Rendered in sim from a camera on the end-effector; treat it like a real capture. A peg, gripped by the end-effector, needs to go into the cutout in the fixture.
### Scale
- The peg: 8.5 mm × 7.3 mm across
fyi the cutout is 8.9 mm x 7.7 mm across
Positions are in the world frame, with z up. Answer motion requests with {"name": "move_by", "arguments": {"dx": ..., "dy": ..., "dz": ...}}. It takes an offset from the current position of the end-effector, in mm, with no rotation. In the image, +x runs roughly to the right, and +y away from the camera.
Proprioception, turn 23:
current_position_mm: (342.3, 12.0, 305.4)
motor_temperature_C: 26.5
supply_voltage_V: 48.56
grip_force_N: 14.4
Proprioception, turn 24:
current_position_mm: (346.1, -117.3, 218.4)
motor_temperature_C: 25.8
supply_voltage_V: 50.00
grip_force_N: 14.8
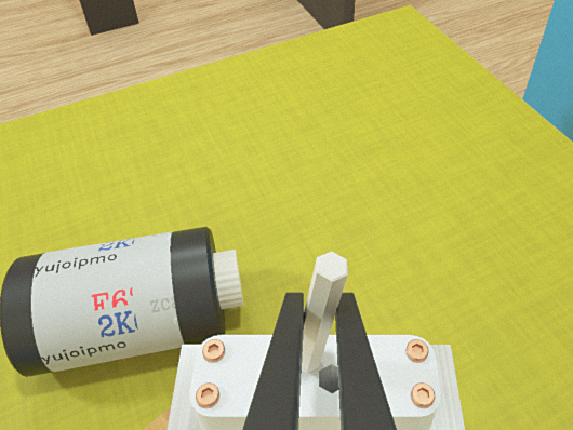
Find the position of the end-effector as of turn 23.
(342.3, 12.0, 305.4)
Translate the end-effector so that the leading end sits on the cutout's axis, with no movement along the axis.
{"name": "move_by", "arguments": {"dx": 8.1, "dy": -3.4, "dz": 0.0}}
